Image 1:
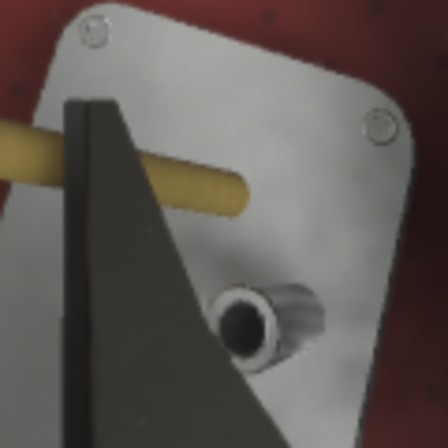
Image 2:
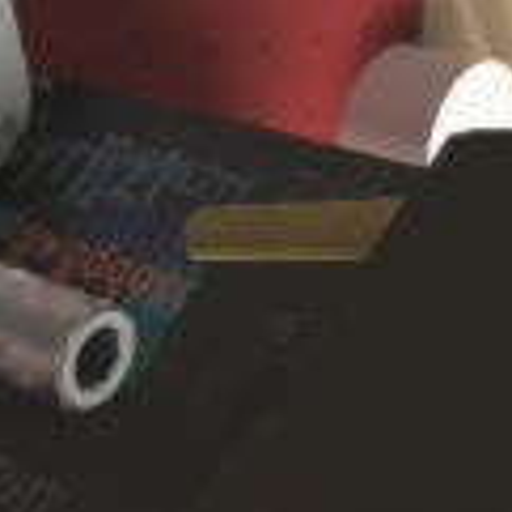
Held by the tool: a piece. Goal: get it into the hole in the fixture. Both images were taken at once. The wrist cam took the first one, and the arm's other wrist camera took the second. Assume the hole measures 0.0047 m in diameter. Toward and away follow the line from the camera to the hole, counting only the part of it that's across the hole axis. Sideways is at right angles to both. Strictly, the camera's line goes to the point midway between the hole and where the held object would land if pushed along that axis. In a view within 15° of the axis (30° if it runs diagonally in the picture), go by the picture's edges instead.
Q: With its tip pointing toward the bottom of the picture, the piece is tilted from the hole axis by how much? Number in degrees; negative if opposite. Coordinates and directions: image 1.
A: 2
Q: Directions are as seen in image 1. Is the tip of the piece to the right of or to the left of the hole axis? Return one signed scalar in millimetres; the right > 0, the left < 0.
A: -0.1
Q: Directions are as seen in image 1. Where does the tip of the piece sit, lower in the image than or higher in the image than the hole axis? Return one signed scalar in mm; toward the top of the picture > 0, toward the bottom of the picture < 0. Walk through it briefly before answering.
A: Tip at (230, 194), hole at (241, 329)
Gap along the axis ≈ 1.7 mm
Pushed straight in, it lands at (232, 195)
Its miss has a component of 134.3 px toward the top of the picture
Scale that way ≈ 10.85 px/mm
Offset = 134.3 / 10.85 = 12.4 mm
Final answer: 12.4
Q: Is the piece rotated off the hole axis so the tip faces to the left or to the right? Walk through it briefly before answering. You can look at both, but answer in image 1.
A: Tip at (230, 194)
30 mm back along its center line: (78, 164)
If it were straight, that would be at (178, 172)
The difference has a component of 103.4 px to the left
At about 11.16 px/mm, that's 103.4 / 11.16 = 9.3 mm
Its rear end leans asin(9.3 / 30) = 18° that way, so its tip points to the right
Final answer: right
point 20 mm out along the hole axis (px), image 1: (209, 336)
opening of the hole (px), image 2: (99, 358)
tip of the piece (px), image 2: (205, 233)
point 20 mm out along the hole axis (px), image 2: (272, 428)
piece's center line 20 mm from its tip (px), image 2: (342, 230)
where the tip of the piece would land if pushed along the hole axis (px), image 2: (191, 229)
